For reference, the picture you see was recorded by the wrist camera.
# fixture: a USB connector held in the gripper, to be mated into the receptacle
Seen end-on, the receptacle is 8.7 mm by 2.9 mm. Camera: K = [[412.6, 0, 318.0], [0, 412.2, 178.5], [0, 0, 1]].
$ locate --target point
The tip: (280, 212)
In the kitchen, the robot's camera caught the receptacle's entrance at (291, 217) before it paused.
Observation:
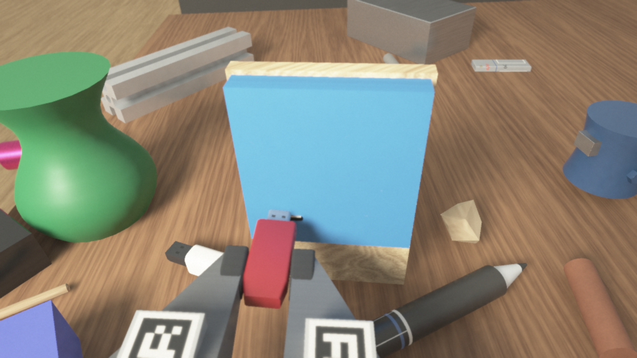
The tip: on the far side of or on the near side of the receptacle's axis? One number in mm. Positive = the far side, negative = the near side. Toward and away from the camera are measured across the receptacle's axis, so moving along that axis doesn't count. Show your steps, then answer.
Tip at (280, 212), receptacle at (291, 217)
Gap along the axis ≈ 0.3 mm
Pushed straight in, it lands at (280, 211)
Its miss has a component of 3.5 px to the near side
Scale that way ≈ 1.92 px/mm
Offset = 3.5 / 1.92 = 1.8 mm
Answer: -1.8
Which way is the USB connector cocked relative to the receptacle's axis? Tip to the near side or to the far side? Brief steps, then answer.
If it were straight, the USB connector would be seen about 45° from end-on
It's seen about 48° from end-on
Its rear end leans 48 - 45 = 3° to the far side, so its tip points to the near side
Answer: near side
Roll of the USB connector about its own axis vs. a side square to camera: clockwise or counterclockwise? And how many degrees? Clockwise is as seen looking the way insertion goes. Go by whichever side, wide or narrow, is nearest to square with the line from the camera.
counterclockwise, 9°
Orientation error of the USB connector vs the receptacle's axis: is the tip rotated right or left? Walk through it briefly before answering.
Tip at (280, 212)
30 mm back along its center line: (266, 281)
If it were straight, that would be at (262, 277)
The difference has a component of 4.3 px right
At about 3.2 px/mm, that's 4.3 / 3.2 = 1.3 mm
Its rear end leans asin(1.3 / 30) = 2° that way, so its tip points left
Answer: left
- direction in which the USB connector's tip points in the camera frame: [0.08, -0.67, 0.74]
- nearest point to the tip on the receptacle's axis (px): (291, 218)
